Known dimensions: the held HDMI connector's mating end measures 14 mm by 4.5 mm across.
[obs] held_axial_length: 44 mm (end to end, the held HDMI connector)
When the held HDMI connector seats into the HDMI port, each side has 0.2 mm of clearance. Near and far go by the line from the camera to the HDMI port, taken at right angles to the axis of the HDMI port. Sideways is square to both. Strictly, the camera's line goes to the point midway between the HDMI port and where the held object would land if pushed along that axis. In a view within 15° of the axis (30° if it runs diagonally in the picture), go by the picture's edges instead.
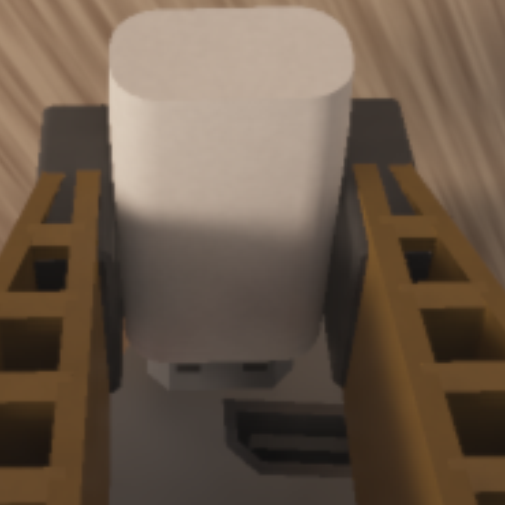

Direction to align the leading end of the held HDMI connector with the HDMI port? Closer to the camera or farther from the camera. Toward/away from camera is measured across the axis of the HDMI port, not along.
Closer
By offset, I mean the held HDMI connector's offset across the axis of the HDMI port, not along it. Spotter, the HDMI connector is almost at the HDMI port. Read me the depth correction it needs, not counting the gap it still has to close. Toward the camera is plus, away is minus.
+0.9 mm
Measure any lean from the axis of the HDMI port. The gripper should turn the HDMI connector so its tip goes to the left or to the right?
So the tip goes to the left.
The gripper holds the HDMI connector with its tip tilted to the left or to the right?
The tip is tilted to the right.
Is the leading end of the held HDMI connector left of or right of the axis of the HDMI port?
Left
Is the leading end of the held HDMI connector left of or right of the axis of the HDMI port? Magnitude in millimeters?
10.1 mm left
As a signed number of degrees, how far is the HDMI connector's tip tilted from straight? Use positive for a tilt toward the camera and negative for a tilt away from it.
-6°
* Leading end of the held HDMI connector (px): (219, 367)
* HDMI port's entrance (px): (310, 438)
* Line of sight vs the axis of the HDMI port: 32°
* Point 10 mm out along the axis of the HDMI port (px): (332, 379)
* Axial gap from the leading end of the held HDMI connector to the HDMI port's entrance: 3.7 mm
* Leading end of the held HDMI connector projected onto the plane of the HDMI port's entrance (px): (214, 389)
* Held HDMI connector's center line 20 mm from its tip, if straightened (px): (252, 235)
